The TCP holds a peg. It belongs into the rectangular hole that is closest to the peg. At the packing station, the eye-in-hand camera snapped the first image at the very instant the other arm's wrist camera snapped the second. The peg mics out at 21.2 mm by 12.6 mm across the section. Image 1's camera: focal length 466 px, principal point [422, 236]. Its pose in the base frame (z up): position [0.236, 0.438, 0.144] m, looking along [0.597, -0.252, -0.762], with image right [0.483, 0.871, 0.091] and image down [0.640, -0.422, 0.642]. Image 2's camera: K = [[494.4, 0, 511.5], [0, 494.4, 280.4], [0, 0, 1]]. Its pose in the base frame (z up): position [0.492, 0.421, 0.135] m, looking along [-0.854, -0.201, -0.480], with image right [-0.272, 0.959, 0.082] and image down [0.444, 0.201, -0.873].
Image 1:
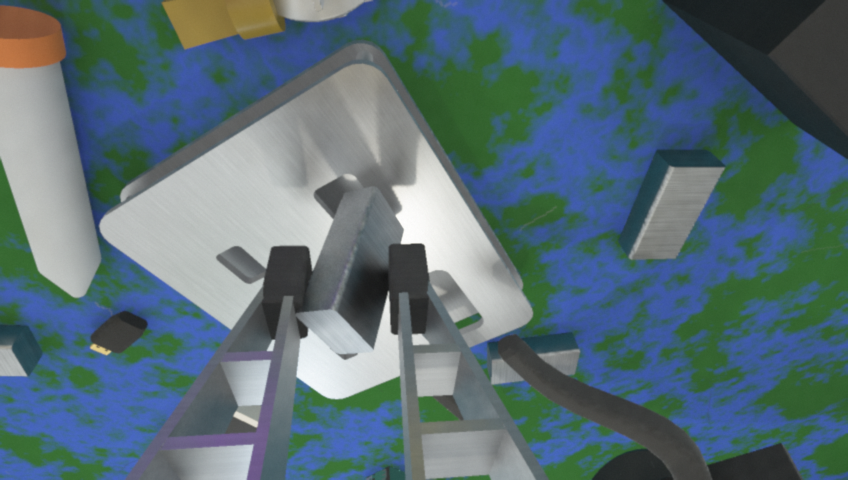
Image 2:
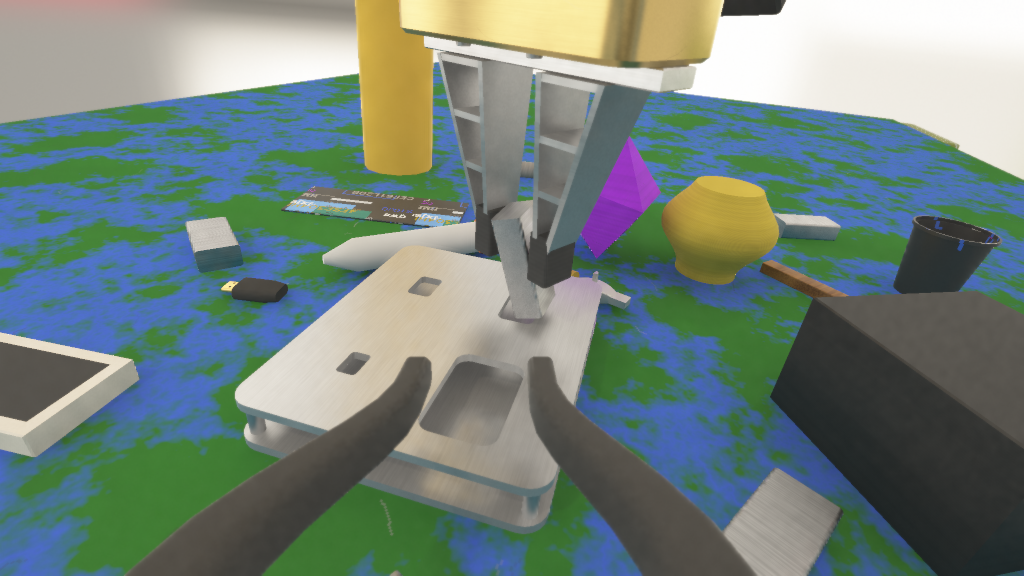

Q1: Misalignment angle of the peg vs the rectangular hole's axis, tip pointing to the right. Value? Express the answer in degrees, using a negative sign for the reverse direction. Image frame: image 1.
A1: 13.8
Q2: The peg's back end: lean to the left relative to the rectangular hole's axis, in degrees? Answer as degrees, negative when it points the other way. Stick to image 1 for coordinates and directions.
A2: 13.8
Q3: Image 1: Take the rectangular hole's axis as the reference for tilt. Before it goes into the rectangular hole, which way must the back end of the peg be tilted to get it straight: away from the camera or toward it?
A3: The back end must be tilted 10.7° toward the camera.
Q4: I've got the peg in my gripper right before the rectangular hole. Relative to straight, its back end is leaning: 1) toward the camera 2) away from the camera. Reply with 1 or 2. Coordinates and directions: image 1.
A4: 2
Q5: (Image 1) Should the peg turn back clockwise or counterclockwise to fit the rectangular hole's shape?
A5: counterclockwise
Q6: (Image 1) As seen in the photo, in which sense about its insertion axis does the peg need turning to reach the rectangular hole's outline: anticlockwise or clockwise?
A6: anticlockwise
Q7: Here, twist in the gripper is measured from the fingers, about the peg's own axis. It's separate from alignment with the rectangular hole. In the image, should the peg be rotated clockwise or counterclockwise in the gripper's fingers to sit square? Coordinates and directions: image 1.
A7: clockwise
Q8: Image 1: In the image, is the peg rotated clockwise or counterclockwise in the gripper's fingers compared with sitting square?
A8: counterclockwise
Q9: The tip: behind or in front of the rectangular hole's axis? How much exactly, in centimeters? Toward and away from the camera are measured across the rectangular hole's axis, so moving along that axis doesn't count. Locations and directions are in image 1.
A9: 0.15 cm in front
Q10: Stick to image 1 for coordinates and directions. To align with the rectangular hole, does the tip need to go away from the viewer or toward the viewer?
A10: Away
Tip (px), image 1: [374, 213]
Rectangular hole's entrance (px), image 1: [351, 208]
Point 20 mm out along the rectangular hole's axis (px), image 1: [350, 248]
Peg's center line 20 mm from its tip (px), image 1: [358, 262]
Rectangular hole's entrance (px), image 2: [521, 307]
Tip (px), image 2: [535, 305]
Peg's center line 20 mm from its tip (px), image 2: [526, 263]
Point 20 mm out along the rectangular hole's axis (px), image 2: [525, 267]
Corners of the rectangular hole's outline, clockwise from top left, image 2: [511, 291], [544, 298], [531, 325], [496, 317]
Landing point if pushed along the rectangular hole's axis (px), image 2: [534, 313]
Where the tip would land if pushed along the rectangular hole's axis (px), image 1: [374, 205]
